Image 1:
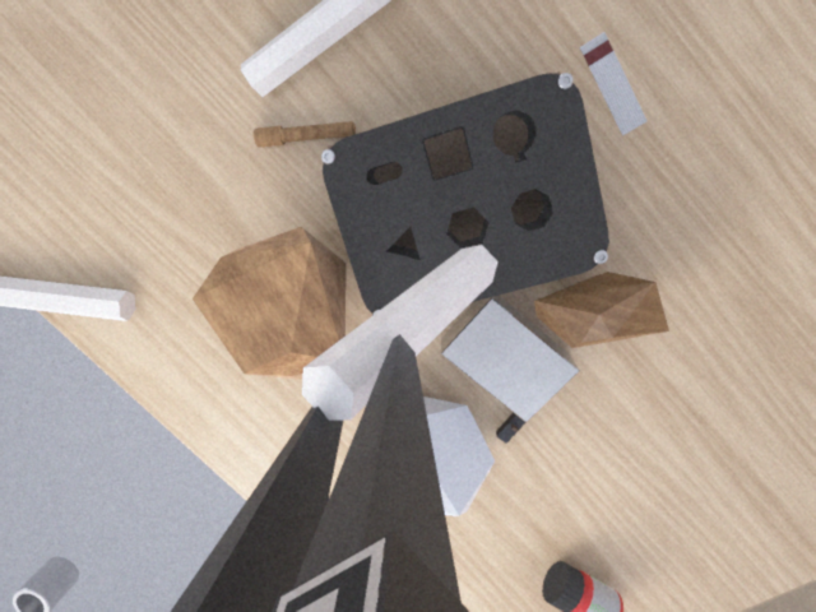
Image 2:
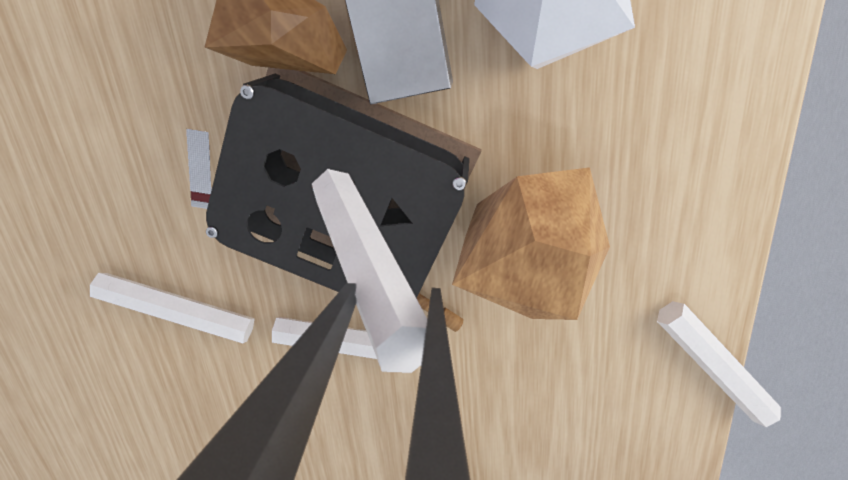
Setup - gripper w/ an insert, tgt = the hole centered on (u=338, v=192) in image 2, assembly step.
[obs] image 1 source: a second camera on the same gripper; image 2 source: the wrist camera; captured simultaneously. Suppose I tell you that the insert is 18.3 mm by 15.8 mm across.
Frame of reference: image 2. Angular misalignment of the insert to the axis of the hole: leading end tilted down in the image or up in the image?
Up
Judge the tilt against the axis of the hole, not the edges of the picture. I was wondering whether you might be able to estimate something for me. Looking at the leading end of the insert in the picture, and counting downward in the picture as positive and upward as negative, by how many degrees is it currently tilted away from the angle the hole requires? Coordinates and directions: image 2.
-7.8°
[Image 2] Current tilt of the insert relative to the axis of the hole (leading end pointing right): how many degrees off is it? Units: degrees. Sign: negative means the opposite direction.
-25.3
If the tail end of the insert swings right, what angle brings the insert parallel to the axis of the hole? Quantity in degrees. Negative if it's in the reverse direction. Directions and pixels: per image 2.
-25.3
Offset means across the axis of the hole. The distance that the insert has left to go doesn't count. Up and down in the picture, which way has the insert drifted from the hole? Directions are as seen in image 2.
Up
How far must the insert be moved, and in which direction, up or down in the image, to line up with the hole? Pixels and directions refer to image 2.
11.1 mm down
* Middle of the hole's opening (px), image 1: (467, 228)
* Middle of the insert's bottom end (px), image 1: (477, 265)
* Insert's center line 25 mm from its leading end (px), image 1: (451, 287)
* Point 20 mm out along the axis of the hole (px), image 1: (469, 234)
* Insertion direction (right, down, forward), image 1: [0.09, -0.28, 0.96]
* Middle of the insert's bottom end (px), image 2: (332, 188)
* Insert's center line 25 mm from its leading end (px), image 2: (345, 216)
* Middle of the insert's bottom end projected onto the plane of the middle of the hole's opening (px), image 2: (346, 170)
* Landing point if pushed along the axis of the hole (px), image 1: (474, 254)
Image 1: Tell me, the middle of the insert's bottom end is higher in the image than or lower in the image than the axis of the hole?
Lower
